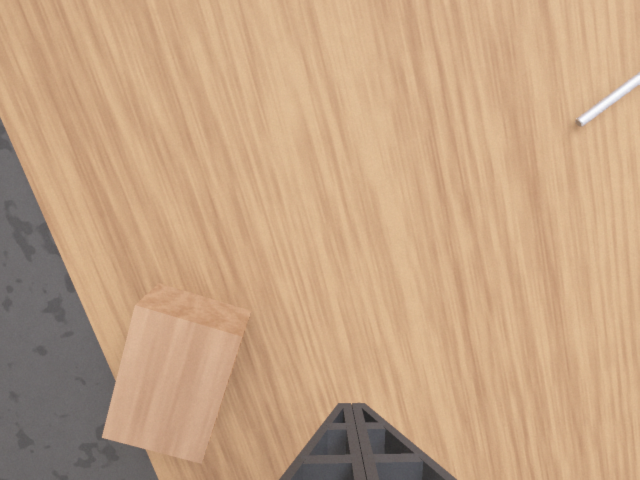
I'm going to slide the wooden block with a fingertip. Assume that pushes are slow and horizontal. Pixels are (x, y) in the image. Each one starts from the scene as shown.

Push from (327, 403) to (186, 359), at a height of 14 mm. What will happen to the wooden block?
It slides, and turns counterclockwise by about 30° (seen from above).

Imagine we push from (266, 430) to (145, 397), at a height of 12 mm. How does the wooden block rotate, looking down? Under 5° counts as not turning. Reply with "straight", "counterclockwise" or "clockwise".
clockwise

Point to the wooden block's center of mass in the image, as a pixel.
(179, 371)

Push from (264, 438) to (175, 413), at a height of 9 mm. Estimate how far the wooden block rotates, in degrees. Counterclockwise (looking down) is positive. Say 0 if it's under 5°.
-36

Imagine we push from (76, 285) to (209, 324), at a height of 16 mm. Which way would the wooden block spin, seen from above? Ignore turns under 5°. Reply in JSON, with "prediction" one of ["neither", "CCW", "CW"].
{"prediction": "CW"}

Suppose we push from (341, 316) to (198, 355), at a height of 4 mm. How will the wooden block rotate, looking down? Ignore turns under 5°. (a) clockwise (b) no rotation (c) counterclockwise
c

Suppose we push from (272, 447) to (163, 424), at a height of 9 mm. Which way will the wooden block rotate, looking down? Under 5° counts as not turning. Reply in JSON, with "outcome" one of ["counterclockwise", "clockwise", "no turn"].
{"outcome": "clockwise"}

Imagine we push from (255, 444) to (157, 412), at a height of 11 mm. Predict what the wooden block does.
It slides, and turns clockwise by about 45° (seen from above).
